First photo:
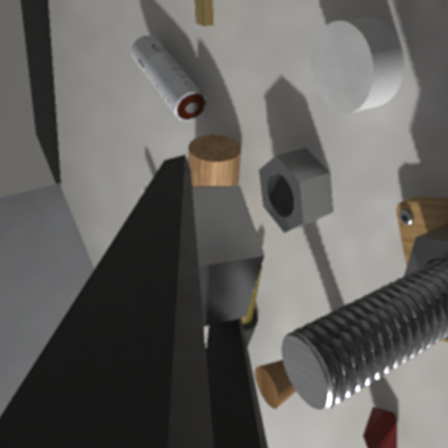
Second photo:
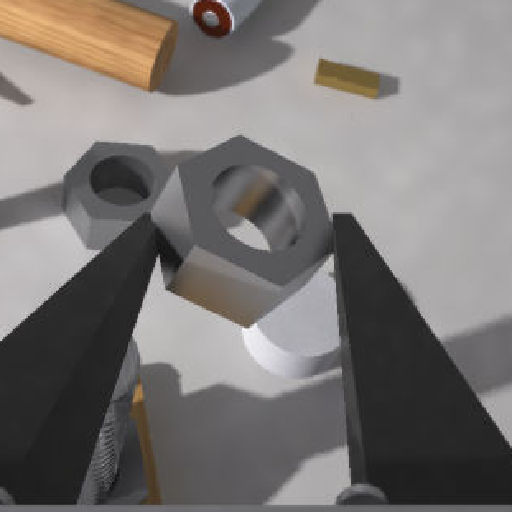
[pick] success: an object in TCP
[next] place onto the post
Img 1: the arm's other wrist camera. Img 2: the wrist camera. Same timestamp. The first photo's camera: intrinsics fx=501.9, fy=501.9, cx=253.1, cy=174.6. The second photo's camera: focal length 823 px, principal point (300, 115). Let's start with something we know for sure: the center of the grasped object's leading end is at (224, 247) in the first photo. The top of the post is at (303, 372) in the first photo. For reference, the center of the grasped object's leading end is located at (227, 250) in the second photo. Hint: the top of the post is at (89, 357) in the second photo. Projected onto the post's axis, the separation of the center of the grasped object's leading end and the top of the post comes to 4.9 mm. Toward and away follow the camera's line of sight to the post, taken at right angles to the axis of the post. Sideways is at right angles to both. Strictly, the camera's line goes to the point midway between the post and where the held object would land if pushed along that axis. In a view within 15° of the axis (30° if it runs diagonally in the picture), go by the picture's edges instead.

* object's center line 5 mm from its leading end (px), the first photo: (207, 249)
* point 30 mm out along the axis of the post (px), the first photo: (191, 433)
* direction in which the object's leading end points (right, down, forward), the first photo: [0.83, -0.05, 0.56]
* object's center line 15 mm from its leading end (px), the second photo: (255, 211)
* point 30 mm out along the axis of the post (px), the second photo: (100, 270)
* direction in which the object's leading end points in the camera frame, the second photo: [-0.43, 0.63, 0.64]
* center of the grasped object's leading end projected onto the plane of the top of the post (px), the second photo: (223, 263)
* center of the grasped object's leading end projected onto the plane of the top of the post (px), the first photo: (240, 241)

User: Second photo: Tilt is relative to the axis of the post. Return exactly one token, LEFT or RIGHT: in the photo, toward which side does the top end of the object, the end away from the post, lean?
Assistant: RIGHT

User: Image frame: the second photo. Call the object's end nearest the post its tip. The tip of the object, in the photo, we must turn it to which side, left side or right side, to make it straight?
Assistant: right

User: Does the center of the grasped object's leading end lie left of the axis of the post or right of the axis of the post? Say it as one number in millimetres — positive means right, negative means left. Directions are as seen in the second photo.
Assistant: 22.3

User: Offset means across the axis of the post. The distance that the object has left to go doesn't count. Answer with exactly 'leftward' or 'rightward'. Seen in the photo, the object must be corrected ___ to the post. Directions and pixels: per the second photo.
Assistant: leftward

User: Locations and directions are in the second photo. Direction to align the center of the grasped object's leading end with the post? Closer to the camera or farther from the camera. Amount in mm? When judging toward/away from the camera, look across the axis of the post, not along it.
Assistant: closer, 27.8 mm
